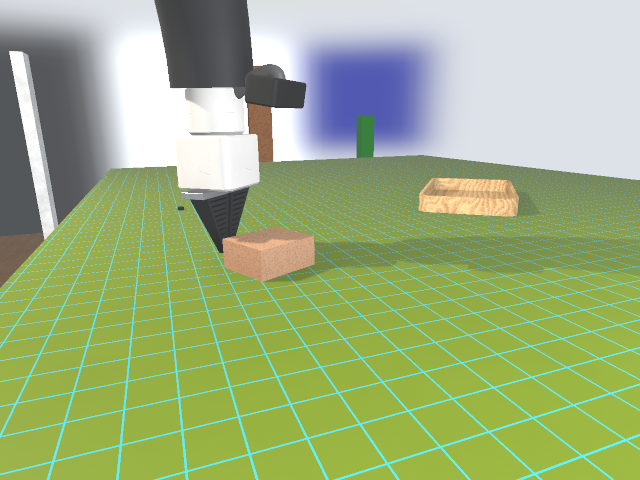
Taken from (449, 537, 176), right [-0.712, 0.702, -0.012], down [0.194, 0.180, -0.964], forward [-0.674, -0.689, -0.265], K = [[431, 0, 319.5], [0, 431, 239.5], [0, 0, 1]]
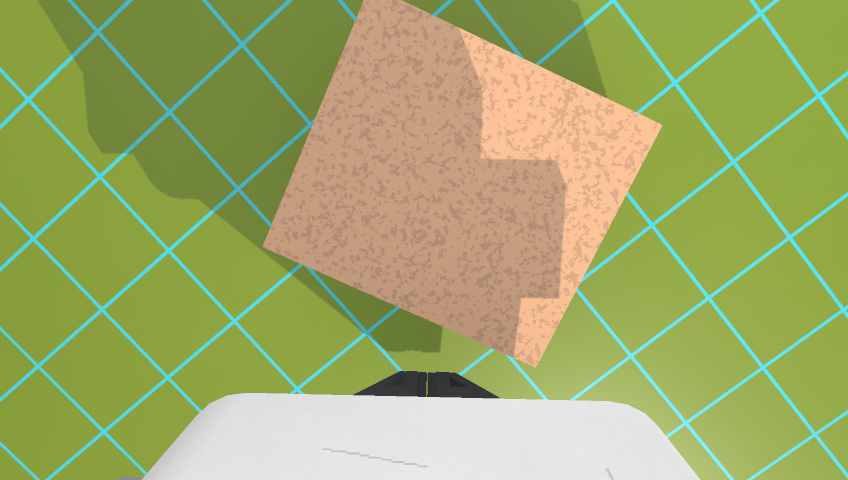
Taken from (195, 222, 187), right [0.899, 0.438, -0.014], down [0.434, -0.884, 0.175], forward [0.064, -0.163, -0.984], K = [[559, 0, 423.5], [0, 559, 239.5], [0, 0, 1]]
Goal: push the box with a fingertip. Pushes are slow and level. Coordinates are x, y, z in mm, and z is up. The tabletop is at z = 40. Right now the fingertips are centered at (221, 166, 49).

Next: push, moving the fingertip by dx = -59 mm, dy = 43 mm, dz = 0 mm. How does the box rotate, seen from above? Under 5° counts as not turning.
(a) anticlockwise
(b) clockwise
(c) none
b
